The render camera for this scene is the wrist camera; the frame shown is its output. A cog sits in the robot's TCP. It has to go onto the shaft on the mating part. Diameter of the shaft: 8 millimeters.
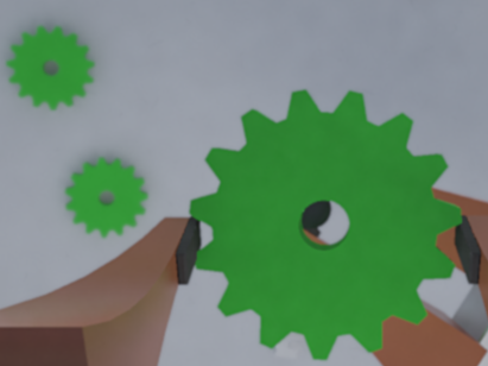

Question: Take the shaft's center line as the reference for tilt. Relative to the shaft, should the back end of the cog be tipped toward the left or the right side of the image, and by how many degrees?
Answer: Toward the right side, 7 degrees
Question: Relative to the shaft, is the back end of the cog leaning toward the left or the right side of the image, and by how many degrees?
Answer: Toward the left side, 7 degrees
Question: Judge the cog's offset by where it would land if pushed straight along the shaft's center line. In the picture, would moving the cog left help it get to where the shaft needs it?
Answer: Yes
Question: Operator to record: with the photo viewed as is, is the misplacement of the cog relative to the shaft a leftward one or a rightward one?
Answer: Rightward
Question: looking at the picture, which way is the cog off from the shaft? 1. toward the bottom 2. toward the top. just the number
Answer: 1
